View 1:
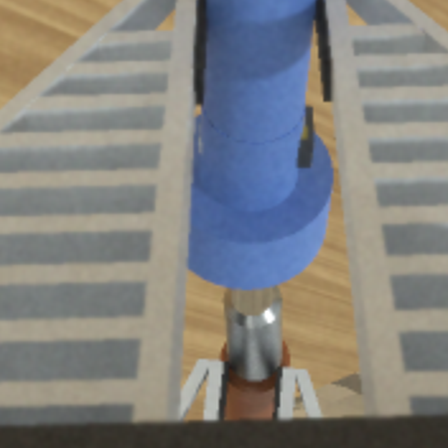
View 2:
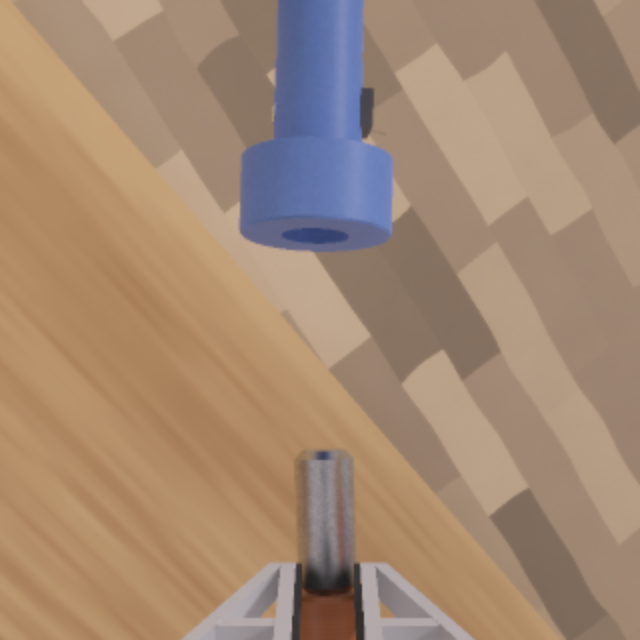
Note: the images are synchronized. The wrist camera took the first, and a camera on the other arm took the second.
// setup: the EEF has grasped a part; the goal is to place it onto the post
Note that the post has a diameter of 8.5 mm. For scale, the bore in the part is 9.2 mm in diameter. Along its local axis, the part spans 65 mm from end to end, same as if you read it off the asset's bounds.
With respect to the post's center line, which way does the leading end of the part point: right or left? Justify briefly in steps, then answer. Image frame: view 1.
Leading end at [245, 218]
30 mm back along its center line: [256, 61]
If it were straight, that would be at [238, 77]
The difference has a component of 19.1 px right
At about 9.14 px/mm, that's 19.1 / 9.14 = 2.1 mm
Its back end leans asin(2.1 / 30) = 4° that way, so its leading end points left
=> Left

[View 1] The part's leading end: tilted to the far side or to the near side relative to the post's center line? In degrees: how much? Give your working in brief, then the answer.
Leading end at [245, 218]
30 mm back along its center line: [256, 61]
If it were straight, that would be at [238, 77]
The difference has a component of 16.2 px to the far side
At about 7.45 px/mm, that's 16.2 / 7.45 = 2.2 mm
Its back end leans asin(2.2 / 30) = 4° that way, so its leading end points to the near side
=> Near side, 4 degrees

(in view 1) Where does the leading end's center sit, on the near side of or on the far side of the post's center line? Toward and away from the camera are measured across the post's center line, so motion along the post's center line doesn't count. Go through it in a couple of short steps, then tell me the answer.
View 1: leading end at [245, 218], post at [252, 296]
View 2: leading end at [315, 236], post at [323, 449]
Let g be the gap along the axis, d the offset away from view 1's camera, and s the offset to the right in view 1
s ≈ -0.5 mm
In view 1 it looks 9.4 mm out along the axis: 0.45 g + 0.89 d = 9.4
In view 2 it looks 28.7 mm out along the axis: 1.0 g + 0.06 d + 0.01 s = 28.7
Solving: g = 28.9 mm, d = -4.1 mm
=> Near side
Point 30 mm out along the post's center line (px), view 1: [247, 185]
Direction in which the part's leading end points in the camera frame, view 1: [-0.05, 0.74, 0.67]
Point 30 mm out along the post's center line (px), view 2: [315, 233]
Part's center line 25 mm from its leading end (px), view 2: [319, 49]
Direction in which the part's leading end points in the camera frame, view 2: [-0.02, 1.00, 0.01]
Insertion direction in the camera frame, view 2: [0.04, 1.00, 0.09]
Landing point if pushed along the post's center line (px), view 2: [323, 451]
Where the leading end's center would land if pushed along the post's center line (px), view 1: [249, 323]
